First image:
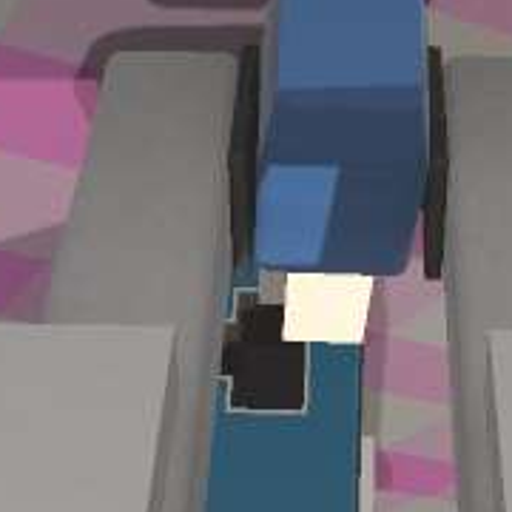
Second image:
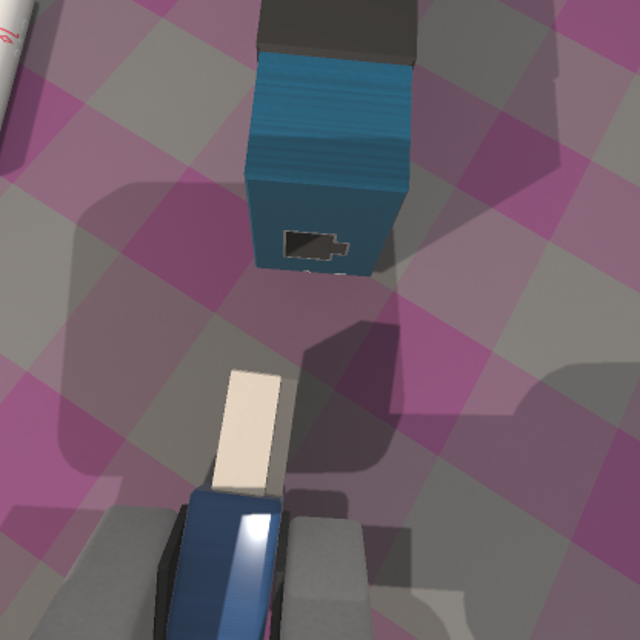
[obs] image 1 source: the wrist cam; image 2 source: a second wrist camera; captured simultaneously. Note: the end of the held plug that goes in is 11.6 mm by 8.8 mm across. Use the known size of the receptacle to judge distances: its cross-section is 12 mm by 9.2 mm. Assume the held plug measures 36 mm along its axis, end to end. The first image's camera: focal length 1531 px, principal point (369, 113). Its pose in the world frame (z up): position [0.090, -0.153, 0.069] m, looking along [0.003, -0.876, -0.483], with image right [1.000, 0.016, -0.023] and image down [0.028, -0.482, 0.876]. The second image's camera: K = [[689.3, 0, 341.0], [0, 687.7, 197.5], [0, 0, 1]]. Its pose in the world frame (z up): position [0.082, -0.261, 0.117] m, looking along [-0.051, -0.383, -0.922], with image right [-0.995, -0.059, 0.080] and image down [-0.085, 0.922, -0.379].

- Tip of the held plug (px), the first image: (323, 280)
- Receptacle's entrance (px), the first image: (270, 349)
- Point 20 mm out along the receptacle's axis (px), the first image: (260, 268)
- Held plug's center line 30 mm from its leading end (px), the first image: (345, 87)
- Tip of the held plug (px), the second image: (258, 375)
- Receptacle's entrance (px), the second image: (308, 246)
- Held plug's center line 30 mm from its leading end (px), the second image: (220, 618)
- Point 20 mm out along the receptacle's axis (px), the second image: (297, 380)
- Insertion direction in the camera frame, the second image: [0.06, -0.92, 0.38]
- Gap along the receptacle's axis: 19.8 mm
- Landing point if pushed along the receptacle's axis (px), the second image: (272, 241)
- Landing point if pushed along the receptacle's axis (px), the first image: (326, 359)
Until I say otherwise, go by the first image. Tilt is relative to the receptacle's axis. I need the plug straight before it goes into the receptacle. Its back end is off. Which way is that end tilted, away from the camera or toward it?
Away from the camera.
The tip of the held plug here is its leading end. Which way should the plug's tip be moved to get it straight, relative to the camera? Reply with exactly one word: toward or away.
away
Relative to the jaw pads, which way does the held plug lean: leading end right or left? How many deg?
Left, 3°
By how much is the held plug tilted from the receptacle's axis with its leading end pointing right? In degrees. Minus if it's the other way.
-4
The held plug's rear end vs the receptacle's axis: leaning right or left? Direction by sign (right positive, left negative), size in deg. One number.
+4
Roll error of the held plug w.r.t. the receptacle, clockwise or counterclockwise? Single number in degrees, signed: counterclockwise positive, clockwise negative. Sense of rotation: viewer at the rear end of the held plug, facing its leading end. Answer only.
+1
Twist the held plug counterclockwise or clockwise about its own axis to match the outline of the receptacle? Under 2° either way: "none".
none
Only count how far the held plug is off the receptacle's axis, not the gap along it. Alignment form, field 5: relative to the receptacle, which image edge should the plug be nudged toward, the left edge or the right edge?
Left edge
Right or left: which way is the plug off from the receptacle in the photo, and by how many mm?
Right, 5.3 mm
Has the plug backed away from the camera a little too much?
No
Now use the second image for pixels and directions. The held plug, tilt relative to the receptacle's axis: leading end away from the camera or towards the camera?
Towards
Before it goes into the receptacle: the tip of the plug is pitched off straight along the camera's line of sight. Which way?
Toward the lens
